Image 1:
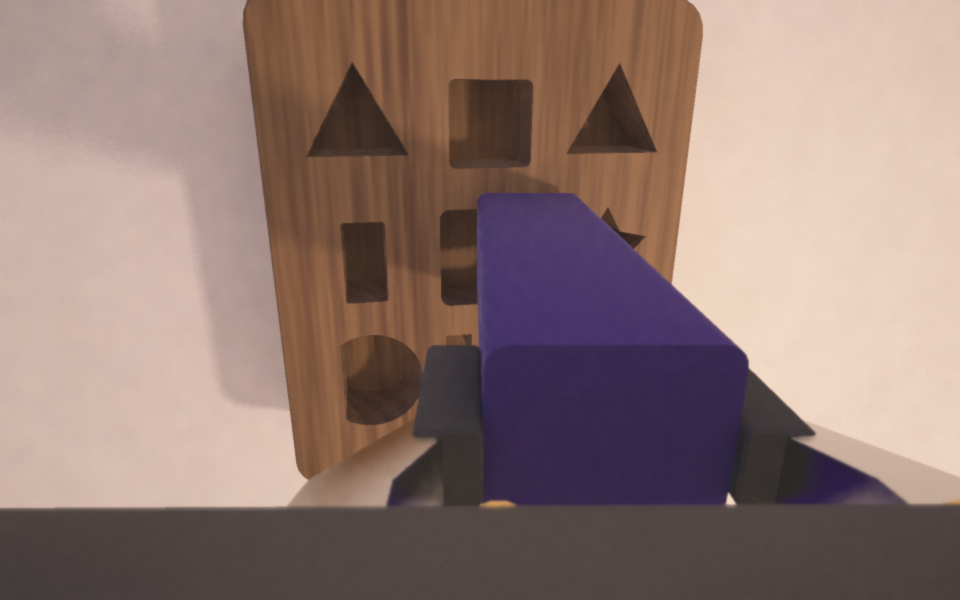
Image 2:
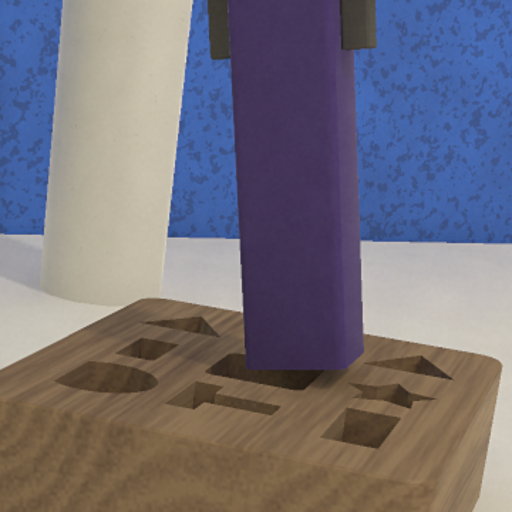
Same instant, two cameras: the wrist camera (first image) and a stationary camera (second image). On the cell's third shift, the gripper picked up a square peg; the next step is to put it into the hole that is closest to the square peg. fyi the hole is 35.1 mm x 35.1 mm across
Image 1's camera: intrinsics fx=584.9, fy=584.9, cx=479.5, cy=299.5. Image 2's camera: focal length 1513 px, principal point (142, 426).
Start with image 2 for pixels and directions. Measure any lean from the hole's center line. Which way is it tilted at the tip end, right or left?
right

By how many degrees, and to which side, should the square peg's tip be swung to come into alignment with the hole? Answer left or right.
10.0 degrees, left

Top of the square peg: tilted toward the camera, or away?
Away

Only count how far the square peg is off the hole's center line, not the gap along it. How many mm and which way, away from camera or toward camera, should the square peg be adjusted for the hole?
3.1 mm toward the camera.

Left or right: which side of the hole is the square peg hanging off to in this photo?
right

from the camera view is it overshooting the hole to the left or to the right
to the right
